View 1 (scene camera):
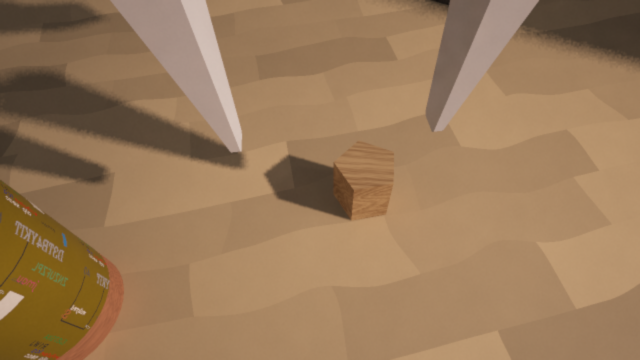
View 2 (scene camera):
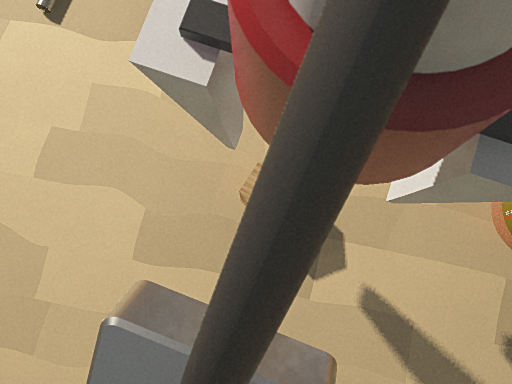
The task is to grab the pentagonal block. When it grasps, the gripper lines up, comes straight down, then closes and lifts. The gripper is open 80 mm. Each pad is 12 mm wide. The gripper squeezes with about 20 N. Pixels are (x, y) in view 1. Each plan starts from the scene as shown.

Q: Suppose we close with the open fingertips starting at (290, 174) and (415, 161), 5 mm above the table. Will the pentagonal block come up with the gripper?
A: No.

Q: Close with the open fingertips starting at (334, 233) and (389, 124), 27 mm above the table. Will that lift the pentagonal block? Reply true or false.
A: true

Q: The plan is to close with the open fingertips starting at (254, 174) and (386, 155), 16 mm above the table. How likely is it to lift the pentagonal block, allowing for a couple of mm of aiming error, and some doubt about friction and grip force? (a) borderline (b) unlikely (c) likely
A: b

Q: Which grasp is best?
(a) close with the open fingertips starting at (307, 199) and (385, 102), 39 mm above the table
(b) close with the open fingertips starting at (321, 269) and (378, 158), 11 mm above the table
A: (b)

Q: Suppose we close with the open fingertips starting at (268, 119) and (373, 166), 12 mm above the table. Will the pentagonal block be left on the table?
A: Yes.

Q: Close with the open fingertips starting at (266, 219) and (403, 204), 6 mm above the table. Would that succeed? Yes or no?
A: Yes

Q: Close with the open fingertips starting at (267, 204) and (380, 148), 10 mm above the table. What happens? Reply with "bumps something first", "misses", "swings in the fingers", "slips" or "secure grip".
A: slips

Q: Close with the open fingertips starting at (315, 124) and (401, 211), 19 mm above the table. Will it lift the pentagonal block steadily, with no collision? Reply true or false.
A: true

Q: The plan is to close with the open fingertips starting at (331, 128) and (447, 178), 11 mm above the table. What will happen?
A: The fingers miss it, and close on air.

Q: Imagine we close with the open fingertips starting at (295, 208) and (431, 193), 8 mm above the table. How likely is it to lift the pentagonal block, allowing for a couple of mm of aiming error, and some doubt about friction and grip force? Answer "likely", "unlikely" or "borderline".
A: likely

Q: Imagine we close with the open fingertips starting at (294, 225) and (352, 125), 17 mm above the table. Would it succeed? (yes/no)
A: no
